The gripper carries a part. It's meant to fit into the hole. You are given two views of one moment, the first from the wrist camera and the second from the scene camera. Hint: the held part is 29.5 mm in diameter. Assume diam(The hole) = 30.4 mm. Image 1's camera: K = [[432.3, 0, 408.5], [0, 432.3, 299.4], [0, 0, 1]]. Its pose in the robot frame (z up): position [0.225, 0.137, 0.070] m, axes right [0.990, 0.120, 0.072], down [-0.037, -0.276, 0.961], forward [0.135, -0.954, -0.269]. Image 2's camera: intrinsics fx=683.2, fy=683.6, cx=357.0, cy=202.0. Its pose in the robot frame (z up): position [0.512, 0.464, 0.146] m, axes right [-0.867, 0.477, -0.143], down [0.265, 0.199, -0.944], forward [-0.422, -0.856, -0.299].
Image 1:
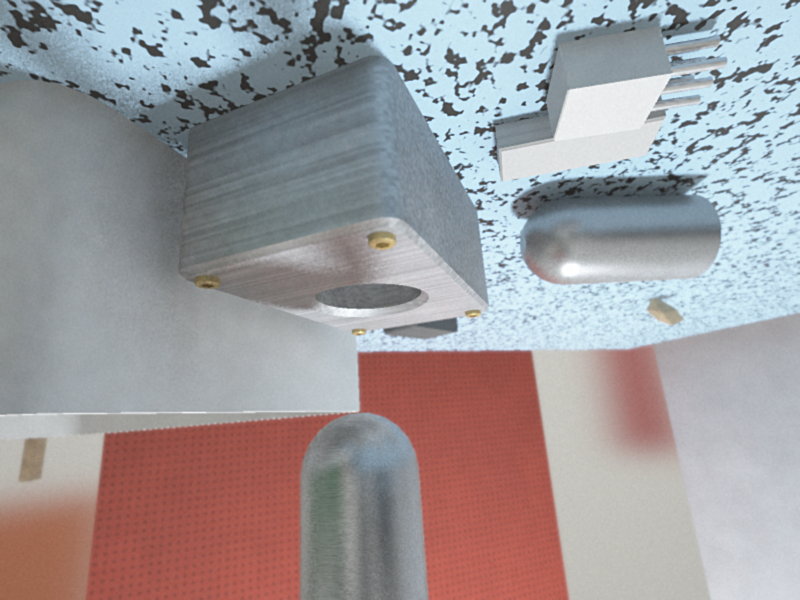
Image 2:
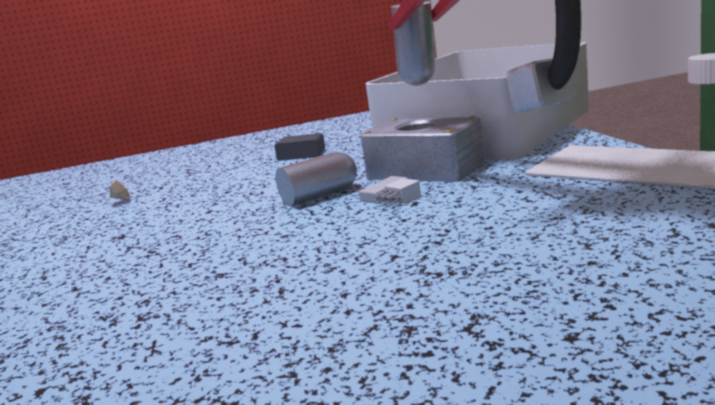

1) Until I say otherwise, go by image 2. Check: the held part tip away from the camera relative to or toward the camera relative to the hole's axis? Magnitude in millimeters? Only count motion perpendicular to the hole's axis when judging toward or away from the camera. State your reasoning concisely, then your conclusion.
Image 2: tip at (417, 85), hole at (416, 125)
Image 1: tip at (358, 413), hole at (369, 302)
Let g be the gap along the axis, d the offset away from image 2's camera, and s the offset to the right in image 2
s ≈ 4.9 mm
In image 2 it looks 30.3 mm out along the axis: 0.98 g + 0.2 d = 30.3
In image 1 it looks -4.3 mm across the axis (right is positive): -0.57 d - 0.82 s = -4.3
Solving: g = 30.8 mm, d = 0.5 mm
Answer: away, 0.5 mm
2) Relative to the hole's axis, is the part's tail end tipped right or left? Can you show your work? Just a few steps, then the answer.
Tip at (417, 85)
30 mm back along its center line: (414, 45)
If it were straight, that would be at (413, 45)
The difference has a component of 1.1 px right
At about 1.33 px/mm, that's 1.1 / 1.33 = 0.8 mm
Its tail end leans asin(0.8 / 30) = 2° that way, so its tip points left
Answer: right
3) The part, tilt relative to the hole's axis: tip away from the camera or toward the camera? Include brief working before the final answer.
If it were straight, the part would be seen about 82° from end-on
It's seen about 79° from end-on
Its tail end leans 82 - 79 = 3° toward the camera, so its tip points away from the camera
Answer: away
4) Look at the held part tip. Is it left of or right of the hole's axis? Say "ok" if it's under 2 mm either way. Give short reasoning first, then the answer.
Tip at (417, 85), hole at (416, 125)
Gap along the axis ≈ 30.8 mm
Pushed straight in, it lands at (422, 124)
Its miss has a component of 6.3 px right
Scale that way ≈ 1.29 px/mm
Offset = 6.3 / 1.29 = 4.9 mm
Answer: right
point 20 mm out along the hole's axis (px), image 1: (372, 372)
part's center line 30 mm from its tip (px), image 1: (362, 542)
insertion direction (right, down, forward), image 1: [-0.07, -0.96, 0.27]
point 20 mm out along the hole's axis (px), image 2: (413, 99)
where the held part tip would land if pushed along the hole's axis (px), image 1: (353, 300)
